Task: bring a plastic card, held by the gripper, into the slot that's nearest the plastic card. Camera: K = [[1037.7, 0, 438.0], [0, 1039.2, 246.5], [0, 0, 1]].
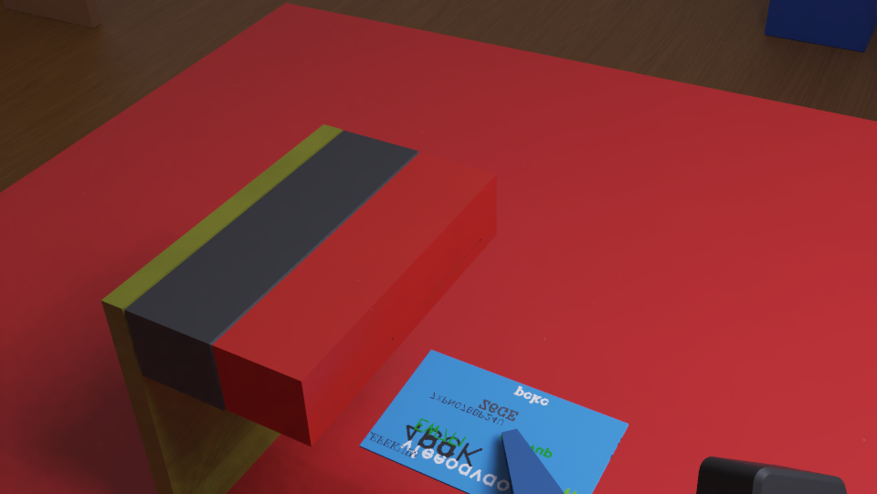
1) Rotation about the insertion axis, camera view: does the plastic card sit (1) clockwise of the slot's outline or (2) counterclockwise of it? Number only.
2
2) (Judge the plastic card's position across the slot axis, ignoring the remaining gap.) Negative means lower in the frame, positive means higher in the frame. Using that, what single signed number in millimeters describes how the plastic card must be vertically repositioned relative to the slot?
+1 mm
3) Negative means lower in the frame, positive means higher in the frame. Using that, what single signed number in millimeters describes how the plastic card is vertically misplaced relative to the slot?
-1 mm
